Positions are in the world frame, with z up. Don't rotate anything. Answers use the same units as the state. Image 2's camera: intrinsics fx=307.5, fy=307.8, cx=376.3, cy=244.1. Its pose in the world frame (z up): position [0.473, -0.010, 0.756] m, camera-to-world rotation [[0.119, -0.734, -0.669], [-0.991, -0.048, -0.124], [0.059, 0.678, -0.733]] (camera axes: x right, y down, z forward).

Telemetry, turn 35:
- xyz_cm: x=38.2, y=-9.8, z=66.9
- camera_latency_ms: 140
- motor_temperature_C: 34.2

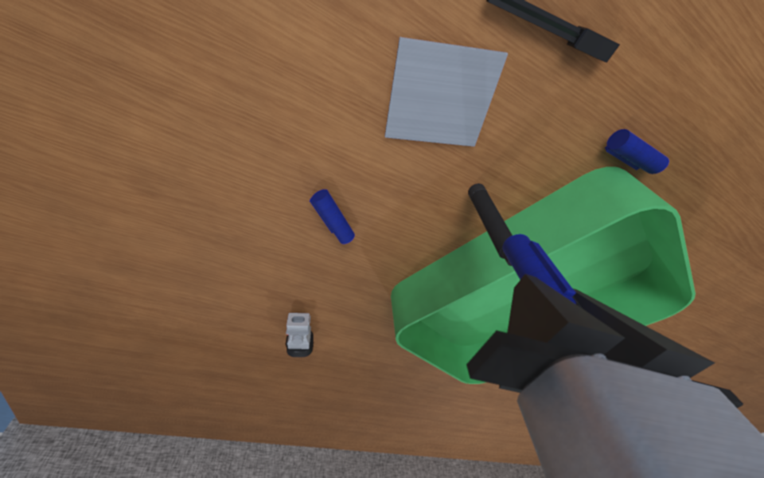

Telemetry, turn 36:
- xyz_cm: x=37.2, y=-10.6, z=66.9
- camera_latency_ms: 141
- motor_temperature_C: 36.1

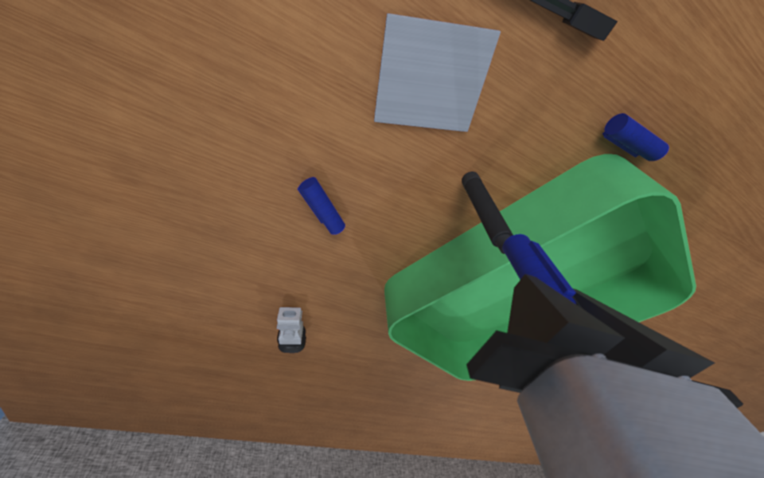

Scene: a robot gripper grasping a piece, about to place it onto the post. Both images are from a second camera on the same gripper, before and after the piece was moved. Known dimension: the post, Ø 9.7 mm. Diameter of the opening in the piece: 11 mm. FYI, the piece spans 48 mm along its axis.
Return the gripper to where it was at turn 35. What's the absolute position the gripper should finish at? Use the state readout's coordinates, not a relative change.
x=38.2, y=-9.8, z=66.9
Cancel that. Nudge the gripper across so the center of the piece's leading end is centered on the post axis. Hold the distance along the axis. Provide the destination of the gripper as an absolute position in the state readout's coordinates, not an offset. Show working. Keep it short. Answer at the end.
Now at x=37.2, y=-10.6, z=66.9
Move by x=-0.9, y=-0.2, z=0.0
x: 37.2 - 0.9 = 36.3
y: -10.6 - 0.2 = -10.8
z: 66.9 + 0.0 = 66.9
=> x=36.3, y=-10.8, z=66.9
